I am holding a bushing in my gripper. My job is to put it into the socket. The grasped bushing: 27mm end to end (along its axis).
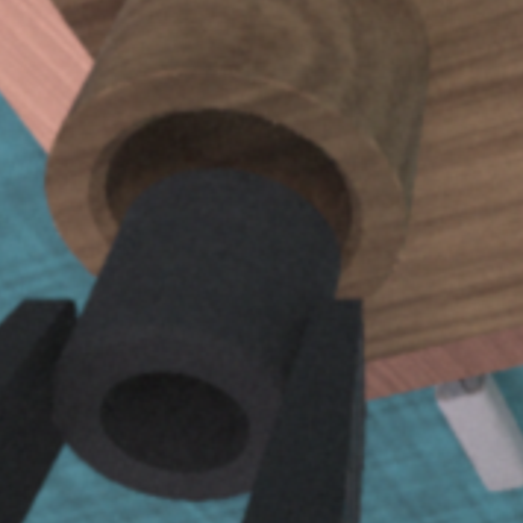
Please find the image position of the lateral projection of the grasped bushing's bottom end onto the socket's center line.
(220, 233)

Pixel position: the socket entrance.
(226, 213)

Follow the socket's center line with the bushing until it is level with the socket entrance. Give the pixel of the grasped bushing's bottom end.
(237, 234)

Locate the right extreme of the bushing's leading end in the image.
(337, 283)

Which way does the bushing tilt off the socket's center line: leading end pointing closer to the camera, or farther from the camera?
Farther

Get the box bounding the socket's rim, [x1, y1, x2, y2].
[101, 118, 350, 299]

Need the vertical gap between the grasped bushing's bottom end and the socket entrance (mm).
4 mm

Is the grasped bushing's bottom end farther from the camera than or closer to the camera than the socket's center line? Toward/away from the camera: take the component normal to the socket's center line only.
Farther

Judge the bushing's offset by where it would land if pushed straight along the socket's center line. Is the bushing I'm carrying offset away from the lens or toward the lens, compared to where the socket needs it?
It's offset away from the lens.

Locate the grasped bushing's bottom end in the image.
(231, 254)

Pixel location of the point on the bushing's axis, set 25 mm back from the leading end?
(179, 409)

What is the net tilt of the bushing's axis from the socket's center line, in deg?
3 degrees
